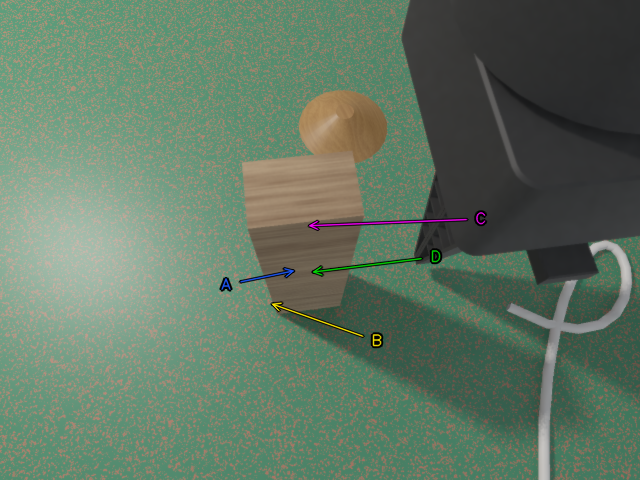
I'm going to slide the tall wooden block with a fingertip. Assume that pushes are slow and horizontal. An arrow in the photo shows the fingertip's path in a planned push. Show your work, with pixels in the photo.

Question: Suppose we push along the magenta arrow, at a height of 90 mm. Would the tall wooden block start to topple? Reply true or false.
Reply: Center of mass: (304, 254)
Path: (466, 219) to (309, 225)
The push is 90 mm up, and the edge of the base is 17 mm past the center of mass.
Tipping takes table friction over about 0.2, and most tables have more.
Answer: true
